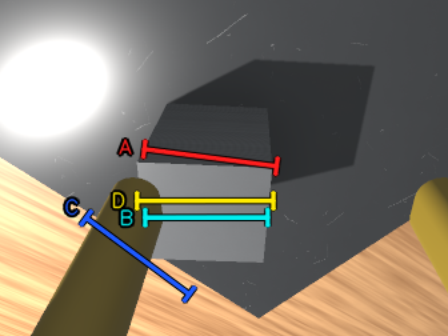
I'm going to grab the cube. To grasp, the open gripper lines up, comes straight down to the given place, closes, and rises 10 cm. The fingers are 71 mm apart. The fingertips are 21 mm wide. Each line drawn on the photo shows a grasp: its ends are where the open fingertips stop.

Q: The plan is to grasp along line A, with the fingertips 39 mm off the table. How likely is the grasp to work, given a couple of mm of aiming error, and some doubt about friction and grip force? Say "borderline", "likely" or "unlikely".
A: likely
